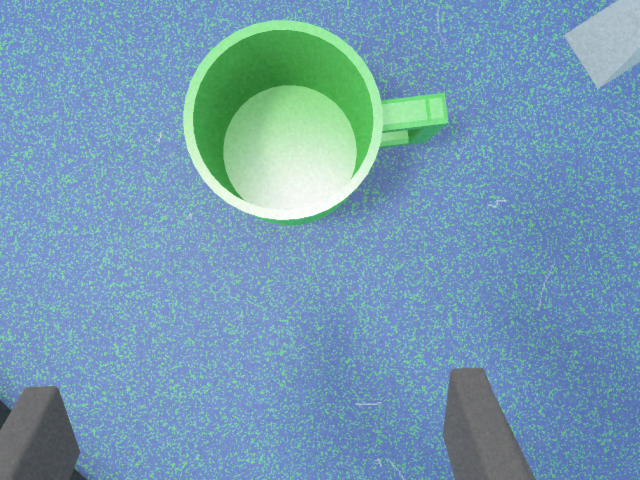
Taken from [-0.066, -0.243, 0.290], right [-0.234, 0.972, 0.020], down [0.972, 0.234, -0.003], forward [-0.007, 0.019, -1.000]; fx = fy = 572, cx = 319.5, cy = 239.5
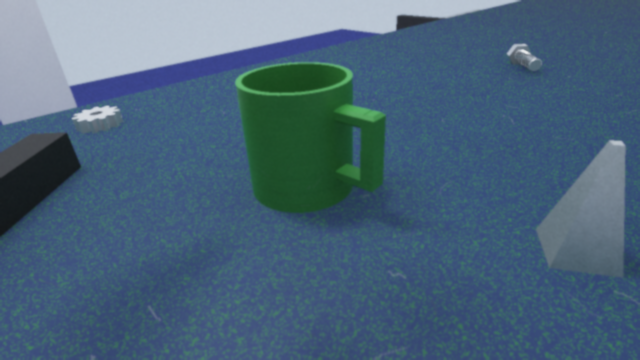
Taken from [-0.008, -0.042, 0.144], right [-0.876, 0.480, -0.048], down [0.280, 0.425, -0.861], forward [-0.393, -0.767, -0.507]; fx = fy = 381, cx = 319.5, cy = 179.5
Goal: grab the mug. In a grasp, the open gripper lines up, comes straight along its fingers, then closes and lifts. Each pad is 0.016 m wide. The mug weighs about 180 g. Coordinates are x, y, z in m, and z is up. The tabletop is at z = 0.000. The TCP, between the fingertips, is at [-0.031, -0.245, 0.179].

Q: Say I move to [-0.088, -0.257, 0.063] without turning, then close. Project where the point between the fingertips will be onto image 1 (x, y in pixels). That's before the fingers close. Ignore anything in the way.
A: [289, 179]

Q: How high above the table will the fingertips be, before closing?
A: 0.063 m

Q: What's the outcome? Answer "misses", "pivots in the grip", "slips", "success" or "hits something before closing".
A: success

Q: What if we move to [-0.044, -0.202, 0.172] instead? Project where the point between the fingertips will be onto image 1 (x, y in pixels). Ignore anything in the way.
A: [478, 389]

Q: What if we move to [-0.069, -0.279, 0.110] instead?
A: [201, 205]

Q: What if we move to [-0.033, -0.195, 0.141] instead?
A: [457, 406]

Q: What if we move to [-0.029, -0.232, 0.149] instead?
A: [319, 397]
